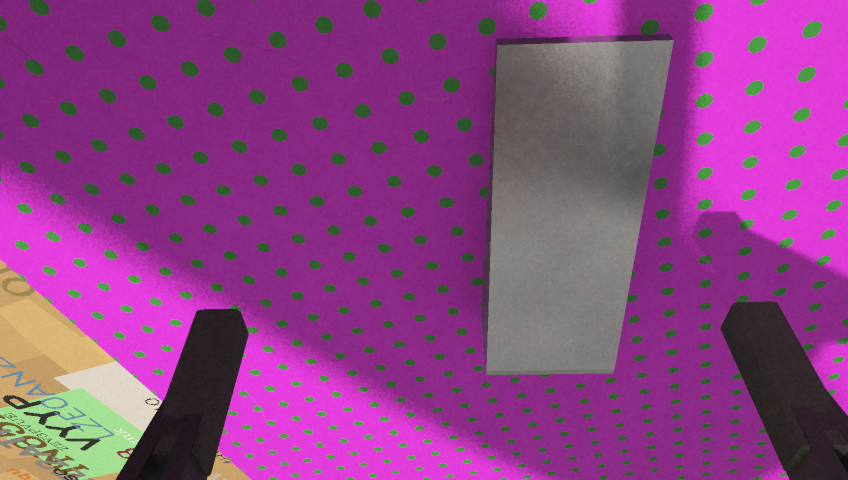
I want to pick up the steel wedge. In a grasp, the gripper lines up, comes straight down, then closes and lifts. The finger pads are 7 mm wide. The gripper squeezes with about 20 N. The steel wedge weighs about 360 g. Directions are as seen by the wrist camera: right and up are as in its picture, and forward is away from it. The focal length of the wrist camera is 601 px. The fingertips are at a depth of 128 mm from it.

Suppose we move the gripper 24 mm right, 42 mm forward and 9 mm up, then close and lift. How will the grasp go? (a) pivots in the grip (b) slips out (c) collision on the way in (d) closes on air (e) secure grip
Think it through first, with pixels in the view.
Open fingertips: (373, 270) and (735, 264)
Their height above the table: 7 mm
Way in: clear.
The fingers overlap it by 11 mm from their tips.
Width at the pads: 37 mm
Once gripped, the pads press on it head-on.
Weight: about 360 g
Center of mass: (555, 255), 6 mm horizontally from the middle of where it's gripped
The pads can hold that.
Answer: e

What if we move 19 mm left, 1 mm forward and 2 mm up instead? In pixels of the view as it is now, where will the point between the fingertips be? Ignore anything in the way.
(392, 307)

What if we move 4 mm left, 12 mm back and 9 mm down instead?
(467, 373)

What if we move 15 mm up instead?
(483, 246)

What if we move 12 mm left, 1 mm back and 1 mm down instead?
(429, 322)
